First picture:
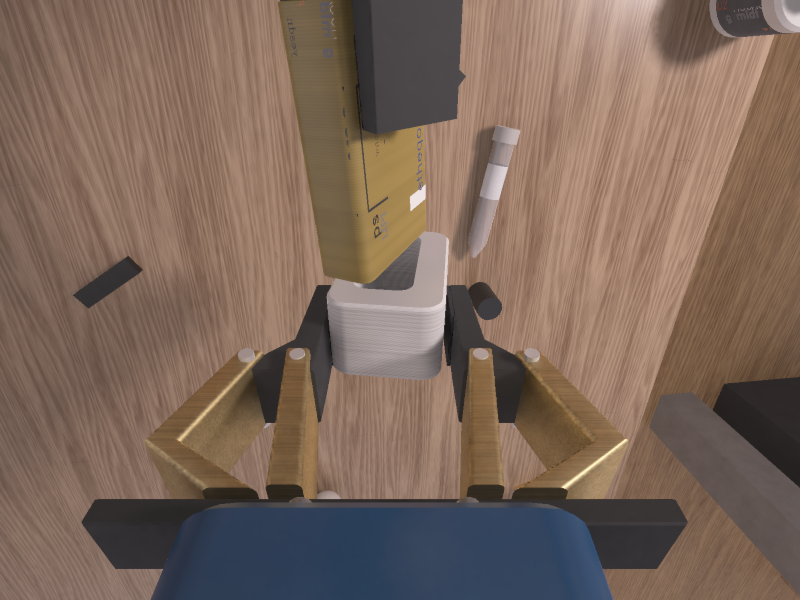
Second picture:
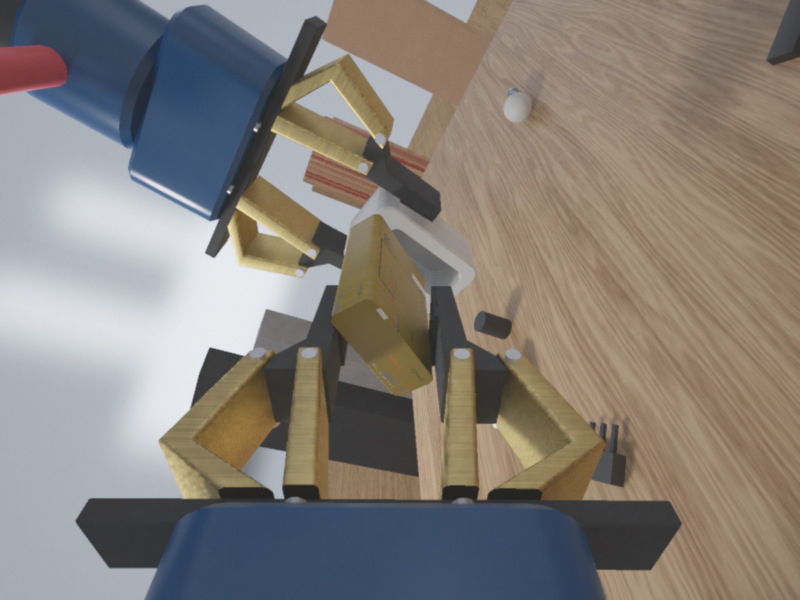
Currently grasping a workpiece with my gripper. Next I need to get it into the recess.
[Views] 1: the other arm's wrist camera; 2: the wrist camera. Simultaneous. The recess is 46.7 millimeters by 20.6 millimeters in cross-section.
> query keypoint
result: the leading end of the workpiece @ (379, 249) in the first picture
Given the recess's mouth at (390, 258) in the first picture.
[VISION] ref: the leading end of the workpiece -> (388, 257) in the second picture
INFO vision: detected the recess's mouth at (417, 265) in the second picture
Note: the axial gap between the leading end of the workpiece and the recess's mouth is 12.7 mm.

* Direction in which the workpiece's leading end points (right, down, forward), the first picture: [0.05, 0.84, 0.54]

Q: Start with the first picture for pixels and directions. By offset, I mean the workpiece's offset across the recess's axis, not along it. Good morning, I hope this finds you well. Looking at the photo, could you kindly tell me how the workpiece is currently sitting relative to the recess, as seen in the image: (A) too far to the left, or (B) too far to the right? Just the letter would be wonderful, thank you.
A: A

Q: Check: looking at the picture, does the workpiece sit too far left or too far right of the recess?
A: Too far left

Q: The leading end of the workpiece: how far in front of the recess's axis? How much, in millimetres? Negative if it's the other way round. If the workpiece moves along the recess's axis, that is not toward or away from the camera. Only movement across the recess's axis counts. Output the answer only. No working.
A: 18.9

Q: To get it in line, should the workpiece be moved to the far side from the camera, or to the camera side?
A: To the far side from the camera, 18.9 mm.
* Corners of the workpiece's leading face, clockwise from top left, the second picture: (347, 229), (378, 211), (426, 282), (396, 297)
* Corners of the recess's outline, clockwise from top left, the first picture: (373, 233), (422, 236), (412, 291), (350, 287)
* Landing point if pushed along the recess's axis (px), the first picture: (379, 283)

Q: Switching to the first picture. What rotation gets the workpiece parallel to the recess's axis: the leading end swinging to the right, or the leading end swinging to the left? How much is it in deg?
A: Left, 4 degrees
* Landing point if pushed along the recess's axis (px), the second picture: (389, 243)

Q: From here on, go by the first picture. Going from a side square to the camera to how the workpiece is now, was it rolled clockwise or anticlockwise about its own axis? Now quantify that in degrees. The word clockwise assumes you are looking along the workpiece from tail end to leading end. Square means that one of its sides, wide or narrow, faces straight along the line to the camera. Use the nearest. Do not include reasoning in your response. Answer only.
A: Clockwise, 31 degrees
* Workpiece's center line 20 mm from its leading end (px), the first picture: (373, 188)
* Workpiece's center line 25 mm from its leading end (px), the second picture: (387, 285)
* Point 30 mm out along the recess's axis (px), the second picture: (419, 302)

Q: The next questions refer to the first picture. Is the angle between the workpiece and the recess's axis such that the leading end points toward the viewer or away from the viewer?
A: Away

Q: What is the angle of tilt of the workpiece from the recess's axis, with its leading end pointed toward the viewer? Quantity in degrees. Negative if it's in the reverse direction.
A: -2

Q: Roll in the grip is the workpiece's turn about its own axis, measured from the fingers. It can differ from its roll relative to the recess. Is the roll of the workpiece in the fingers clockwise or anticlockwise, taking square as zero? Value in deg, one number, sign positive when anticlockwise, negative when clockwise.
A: 32

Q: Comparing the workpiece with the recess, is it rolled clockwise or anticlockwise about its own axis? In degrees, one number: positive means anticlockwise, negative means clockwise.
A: -20
